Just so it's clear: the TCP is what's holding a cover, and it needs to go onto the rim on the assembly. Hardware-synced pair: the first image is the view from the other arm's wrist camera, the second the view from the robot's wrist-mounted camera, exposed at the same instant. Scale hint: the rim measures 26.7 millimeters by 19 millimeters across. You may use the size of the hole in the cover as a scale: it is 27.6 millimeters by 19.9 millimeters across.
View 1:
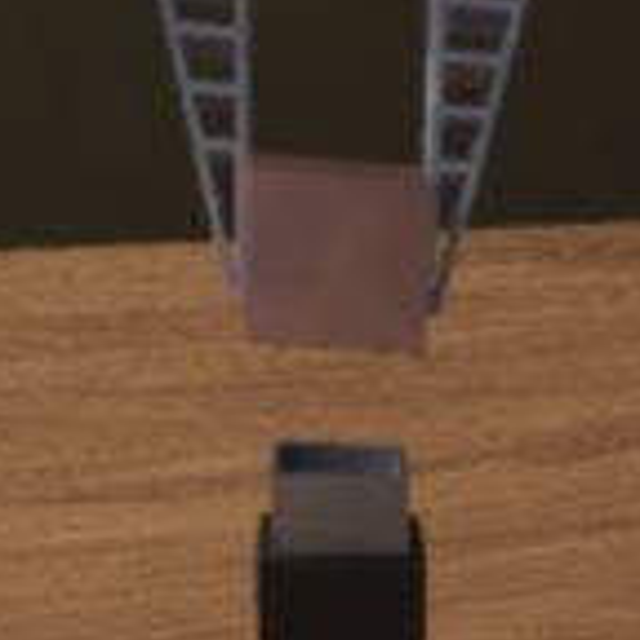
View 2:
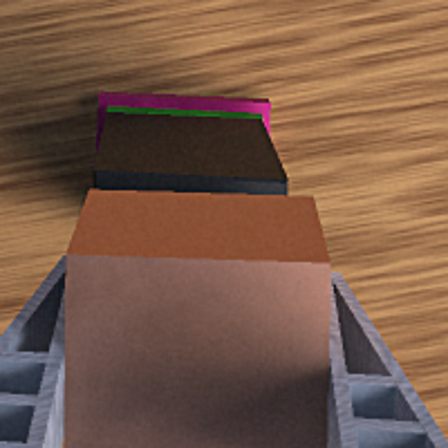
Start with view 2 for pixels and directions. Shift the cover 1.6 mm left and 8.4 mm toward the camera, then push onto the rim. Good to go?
Not yet. That move goes the wrong way. Swing the cover's tail end 3° right and 2° toward the camera, pivoting on its leading end. Shift the cover 1.6 mm left and 8.4 mm away from the camera. Then slide it straight on.
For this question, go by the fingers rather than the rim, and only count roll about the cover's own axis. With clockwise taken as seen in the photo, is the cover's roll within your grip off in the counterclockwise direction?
Yes
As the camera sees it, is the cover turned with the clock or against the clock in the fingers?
against
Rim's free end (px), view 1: (339, 458)
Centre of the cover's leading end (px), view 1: (334, 335)
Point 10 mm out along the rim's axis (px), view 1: (338, 408)
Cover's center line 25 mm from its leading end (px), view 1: (338, 188)
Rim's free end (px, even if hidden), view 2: (189, 280)
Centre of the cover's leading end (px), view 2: (199, 276)
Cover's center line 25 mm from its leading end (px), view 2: (196, 346)
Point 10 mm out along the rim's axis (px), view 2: (191, 299)
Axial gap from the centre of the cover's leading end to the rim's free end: 26.4 mm
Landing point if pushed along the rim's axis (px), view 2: (194, 227)
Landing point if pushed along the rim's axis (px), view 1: (337, 472)
